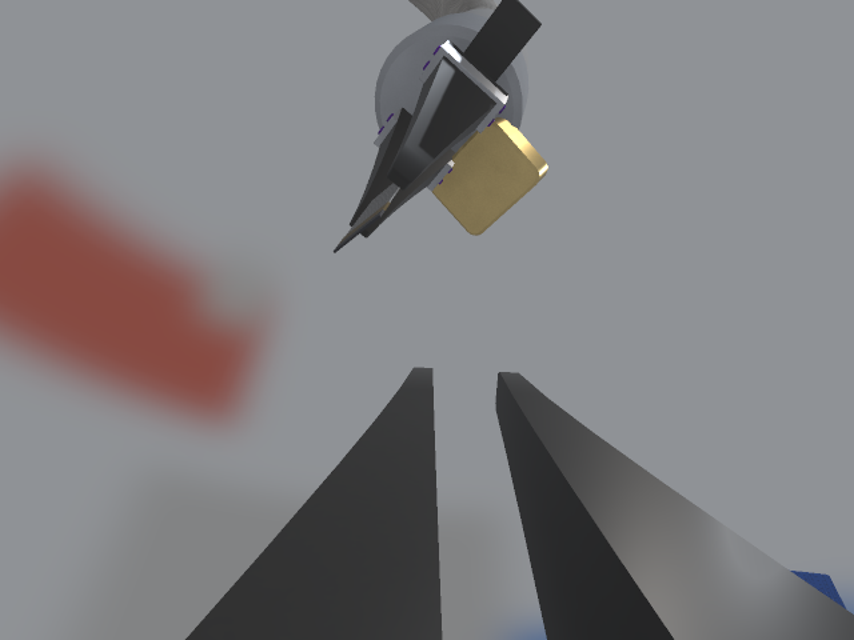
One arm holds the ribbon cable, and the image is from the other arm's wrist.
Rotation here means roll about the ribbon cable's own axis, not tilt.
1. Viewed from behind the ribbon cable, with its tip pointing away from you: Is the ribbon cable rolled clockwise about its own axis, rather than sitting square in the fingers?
No
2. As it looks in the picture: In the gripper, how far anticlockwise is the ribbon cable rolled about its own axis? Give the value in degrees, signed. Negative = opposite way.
-11.3
